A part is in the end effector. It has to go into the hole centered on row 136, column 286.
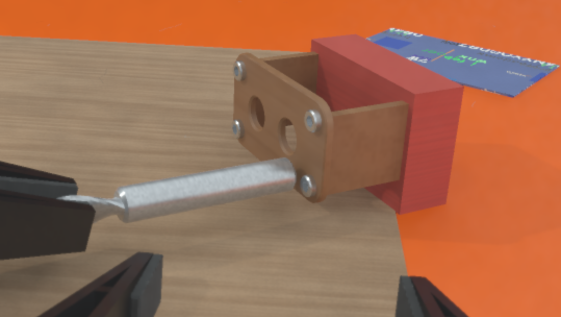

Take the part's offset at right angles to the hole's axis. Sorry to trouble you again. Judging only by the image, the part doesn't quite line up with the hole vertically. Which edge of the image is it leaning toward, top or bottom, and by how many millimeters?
Bottom, 10.5 mm
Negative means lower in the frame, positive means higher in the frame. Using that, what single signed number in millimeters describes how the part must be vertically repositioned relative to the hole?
+10.5 mm
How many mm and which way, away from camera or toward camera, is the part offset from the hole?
3.3 mm toward the camera.
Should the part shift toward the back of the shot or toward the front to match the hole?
Toward the back
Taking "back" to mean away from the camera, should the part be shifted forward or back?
back
